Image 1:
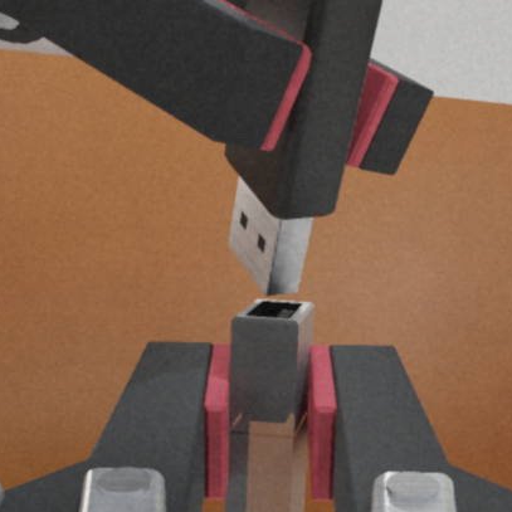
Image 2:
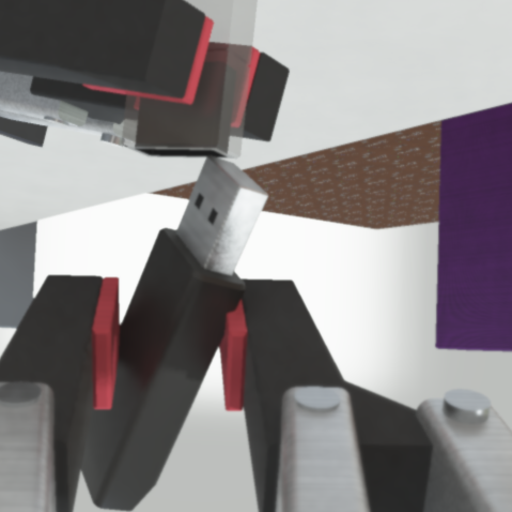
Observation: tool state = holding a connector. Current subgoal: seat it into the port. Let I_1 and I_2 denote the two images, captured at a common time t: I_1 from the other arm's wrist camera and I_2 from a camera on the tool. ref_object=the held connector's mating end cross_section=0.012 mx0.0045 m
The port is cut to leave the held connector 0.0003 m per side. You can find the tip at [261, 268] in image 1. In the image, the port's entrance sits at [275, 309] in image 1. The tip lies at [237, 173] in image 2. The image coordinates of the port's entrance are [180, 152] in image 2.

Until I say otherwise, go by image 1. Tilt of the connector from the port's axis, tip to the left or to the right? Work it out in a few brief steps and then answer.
Tip at [261, 268]
30 mm back along its center line: [304, 38]
If it were straight, that would be at [271, 20]
The difference has a component of 32.5 px to the right
At about 8.72 px/mm, that's 32.5 / 8.72 = 3.7 mm
Its back end leans asin(3.7 / 30) = 7° that way, so its tip points to the left
Answer: Left
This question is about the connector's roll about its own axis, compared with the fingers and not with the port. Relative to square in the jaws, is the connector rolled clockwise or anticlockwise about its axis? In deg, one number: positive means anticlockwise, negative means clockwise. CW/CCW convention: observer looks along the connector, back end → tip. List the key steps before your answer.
Across its tip, its midline runs from [245, 270] to [277, 266]
Square in the fingers, that would run from [249, 273] to [274, 263]
So it's rolled about 20° clockwise
Answer: -20
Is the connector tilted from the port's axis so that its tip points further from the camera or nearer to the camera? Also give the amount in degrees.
Further, 26°
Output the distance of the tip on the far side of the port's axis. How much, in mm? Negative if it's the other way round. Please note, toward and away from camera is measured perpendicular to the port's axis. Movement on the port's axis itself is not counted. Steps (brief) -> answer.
Image 1: tip at [261, 268], port at [275, 309]
Image 2: tip at [237, 173], port at [180, 152]
Let g be the gap along the axis, d the offset away from image 1's camera, and s the offset to the right in image 1
s ≈ -1.9 mm
In image 1 it looks 5.0 mm out along the axis: 0.99 g + 0.15 d = 5.0
In image 2 it looks 7.7 mm across the axis (right is positive): 0.79 d + 0.61 s = 7.7
Solving: g = 3.4 mm, d = 11.2 mm
Answer: 11.2
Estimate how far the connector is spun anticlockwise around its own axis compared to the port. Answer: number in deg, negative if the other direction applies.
37
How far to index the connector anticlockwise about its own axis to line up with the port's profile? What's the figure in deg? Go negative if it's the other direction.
-37
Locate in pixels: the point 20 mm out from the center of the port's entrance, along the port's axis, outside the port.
[283, 133]
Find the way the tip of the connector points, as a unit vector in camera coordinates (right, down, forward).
[-0.17, 0.77, 0.61]
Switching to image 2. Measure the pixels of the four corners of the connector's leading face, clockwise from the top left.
[206, 153], [234, 162], [269, 195], [239, 185]
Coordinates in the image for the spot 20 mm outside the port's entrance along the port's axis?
[164, 294]
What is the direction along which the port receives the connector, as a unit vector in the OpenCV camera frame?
[0.11, -0.99, 0.02]
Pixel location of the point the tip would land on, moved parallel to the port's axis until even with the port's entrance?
[240, 148]
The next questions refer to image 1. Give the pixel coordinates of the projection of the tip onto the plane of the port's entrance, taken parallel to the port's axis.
[260, 295]
